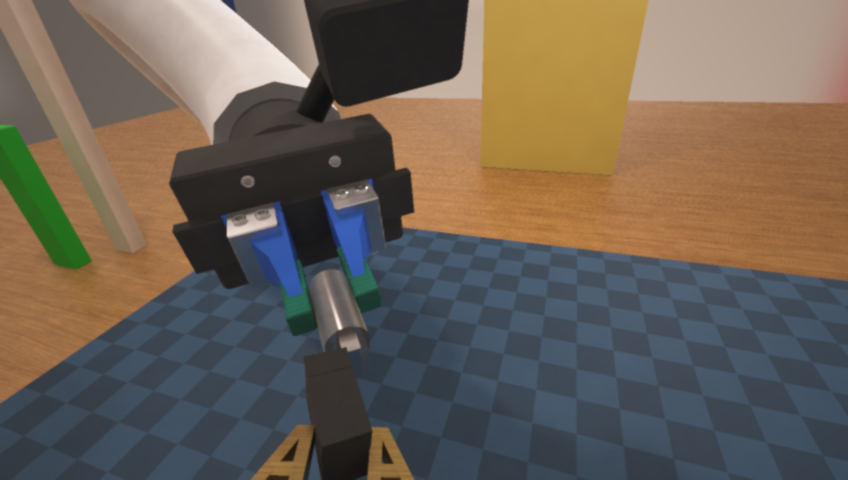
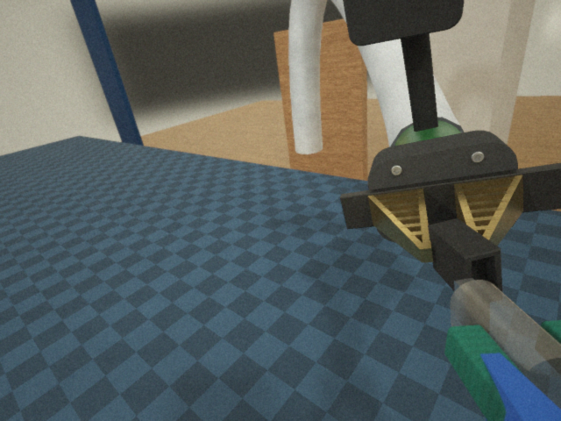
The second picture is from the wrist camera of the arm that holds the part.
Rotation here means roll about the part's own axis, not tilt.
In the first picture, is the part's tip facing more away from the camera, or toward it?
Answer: Toward

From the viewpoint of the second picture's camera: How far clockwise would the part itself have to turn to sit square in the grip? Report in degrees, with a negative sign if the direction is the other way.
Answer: 8

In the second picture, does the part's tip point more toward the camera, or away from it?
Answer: Away
